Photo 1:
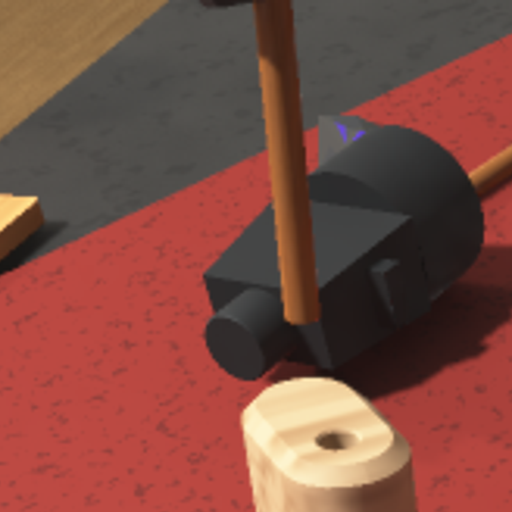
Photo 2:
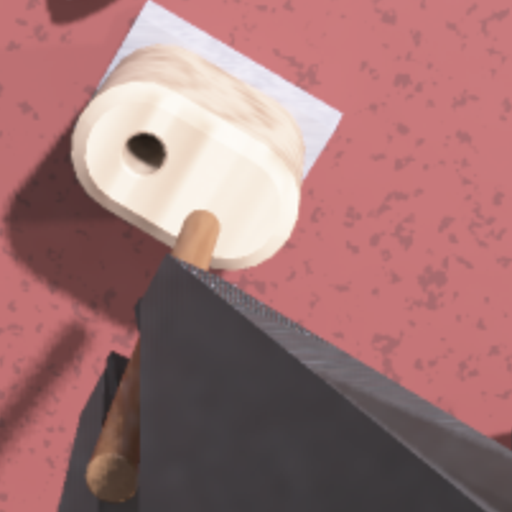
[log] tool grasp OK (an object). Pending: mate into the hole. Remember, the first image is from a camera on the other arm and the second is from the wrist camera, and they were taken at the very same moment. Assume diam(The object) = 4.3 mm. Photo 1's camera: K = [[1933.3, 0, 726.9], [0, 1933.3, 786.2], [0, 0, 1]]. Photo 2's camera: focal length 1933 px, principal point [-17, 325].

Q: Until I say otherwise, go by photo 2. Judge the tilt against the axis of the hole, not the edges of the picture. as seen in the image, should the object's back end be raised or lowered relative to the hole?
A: it should be raised.

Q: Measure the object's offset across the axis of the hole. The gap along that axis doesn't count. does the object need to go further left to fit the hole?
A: yes

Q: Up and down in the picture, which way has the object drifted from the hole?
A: Down
